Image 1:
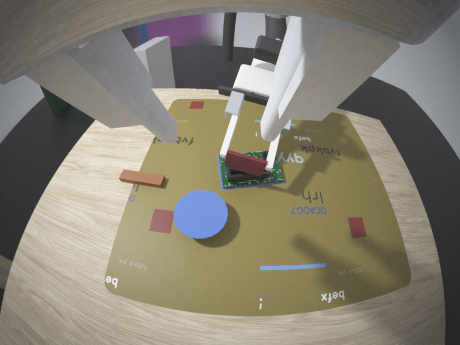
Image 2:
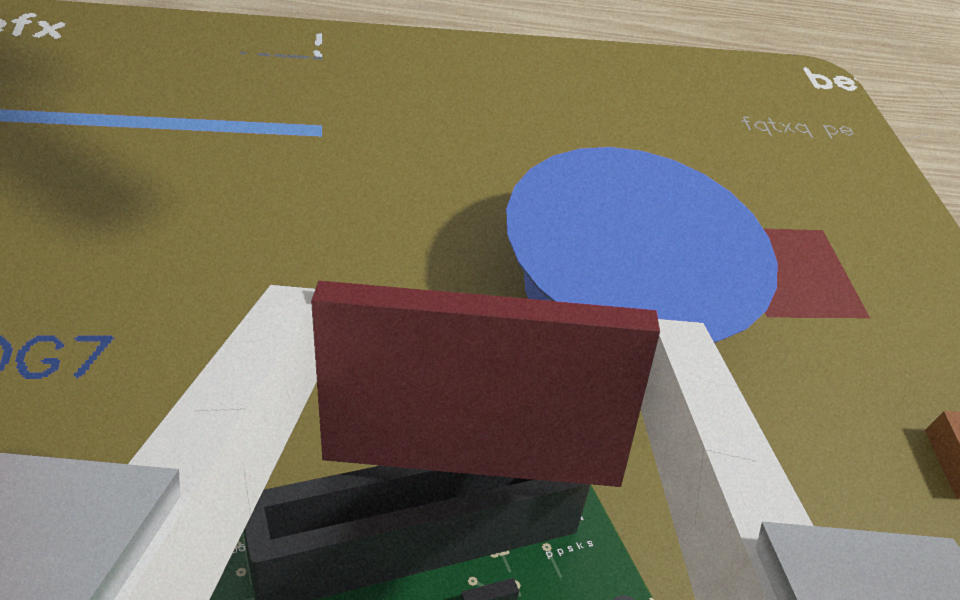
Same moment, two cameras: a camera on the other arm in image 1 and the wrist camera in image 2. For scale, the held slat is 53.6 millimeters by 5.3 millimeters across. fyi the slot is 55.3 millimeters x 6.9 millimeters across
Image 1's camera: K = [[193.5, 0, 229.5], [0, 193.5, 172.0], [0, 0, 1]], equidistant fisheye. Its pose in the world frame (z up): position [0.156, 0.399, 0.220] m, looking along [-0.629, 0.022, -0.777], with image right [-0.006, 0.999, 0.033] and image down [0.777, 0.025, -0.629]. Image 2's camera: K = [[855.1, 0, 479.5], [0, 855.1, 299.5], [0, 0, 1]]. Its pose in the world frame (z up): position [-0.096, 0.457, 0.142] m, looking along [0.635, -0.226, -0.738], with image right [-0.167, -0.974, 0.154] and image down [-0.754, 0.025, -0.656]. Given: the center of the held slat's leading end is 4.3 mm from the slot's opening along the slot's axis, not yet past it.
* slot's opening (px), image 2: x=422, y=488
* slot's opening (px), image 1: x=249, y=171
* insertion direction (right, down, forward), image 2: [-0.10, 0.76, 0.64]
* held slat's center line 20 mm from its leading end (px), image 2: x=479, y=382
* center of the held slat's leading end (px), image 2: x=472, y=463
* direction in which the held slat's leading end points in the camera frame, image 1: [-0.09, 0.46, 0.88]
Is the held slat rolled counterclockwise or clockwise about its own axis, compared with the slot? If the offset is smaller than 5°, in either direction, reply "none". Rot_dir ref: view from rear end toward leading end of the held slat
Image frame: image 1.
clockwise
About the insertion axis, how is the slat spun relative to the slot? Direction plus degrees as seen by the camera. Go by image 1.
CW 23°
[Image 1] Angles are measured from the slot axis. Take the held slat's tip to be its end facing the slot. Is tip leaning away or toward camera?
away
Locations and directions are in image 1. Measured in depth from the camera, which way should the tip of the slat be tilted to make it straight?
Toward the camera
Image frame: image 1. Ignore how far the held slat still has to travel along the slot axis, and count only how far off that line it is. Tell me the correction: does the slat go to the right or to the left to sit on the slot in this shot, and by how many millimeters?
To the right, 8.5 millimeters
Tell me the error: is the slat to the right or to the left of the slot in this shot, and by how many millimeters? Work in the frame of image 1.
To the left, 8.5 millimeters
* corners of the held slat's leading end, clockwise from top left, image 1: x=225, y=163, x=261, y=173, x=260, y=176, x=224, y=166
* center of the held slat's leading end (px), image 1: x=243, y=170
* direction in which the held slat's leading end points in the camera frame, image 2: [-0.06, 0.79, 0.61]
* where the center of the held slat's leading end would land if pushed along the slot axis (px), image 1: x=242, y=171
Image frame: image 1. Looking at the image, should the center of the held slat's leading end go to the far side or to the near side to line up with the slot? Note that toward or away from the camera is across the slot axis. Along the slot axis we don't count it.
far side
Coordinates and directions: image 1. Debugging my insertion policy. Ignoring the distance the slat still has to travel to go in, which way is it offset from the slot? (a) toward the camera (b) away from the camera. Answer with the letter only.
a
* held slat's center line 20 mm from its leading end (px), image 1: x=245, y=163
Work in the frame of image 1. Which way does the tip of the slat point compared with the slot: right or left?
Left
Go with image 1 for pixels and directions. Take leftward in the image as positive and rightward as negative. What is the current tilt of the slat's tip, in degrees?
2°
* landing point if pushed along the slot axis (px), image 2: x=470, y=478
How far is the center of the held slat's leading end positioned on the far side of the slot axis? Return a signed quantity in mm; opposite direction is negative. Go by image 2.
3.7
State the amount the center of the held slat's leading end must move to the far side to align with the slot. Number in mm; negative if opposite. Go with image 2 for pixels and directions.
-3.7
